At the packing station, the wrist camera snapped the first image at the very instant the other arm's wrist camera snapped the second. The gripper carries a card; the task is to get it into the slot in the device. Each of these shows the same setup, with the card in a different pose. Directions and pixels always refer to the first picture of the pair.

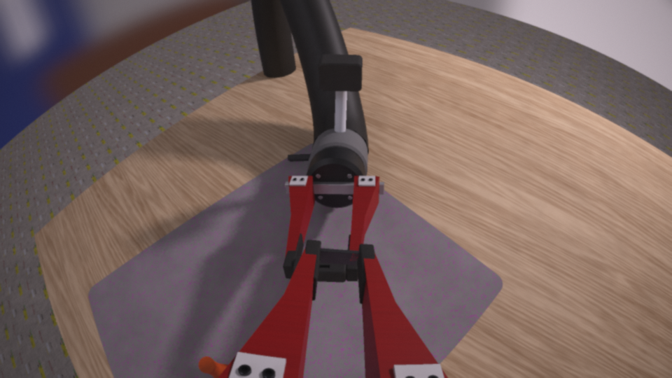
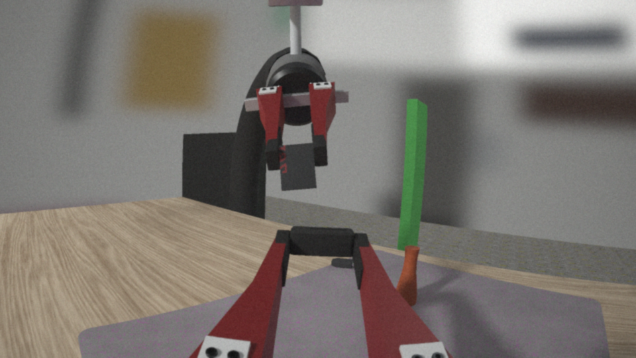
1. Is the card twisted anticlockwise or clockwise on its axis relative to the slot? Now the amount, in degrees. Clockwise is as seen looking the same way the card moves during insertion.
0°
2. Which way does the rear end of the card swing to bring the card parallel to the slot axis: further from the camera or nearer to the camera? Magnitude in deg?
further, 18°
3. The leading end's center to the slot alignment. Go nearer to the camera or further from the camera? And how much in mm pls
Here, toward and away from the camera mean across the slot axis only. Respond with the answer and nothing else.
further, 15.1 mm
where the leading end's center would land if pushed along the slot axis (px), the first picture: (339, 278)

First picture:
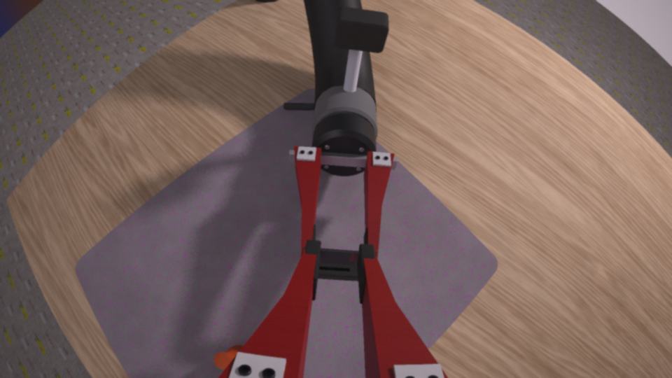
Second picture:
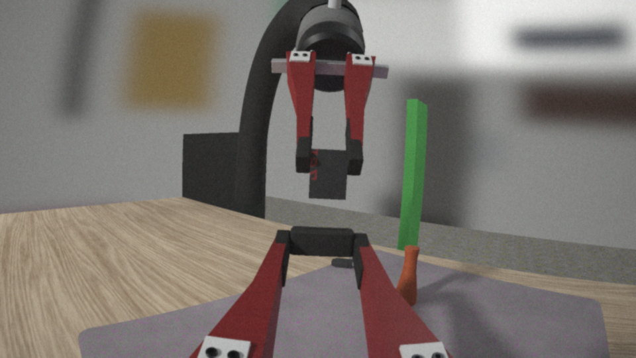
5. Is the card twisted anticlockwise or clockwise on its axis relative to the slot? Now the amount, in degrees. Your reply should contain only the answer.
clockwise, 1°
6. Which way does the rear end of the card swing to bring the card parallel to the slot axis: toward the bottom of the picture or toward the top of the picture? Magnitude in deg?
0°
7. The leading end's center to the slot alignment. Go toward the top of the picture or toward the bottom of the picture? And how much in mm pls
down, 0.4 mm
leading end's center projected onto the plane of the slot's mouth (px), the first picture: (336, 268)
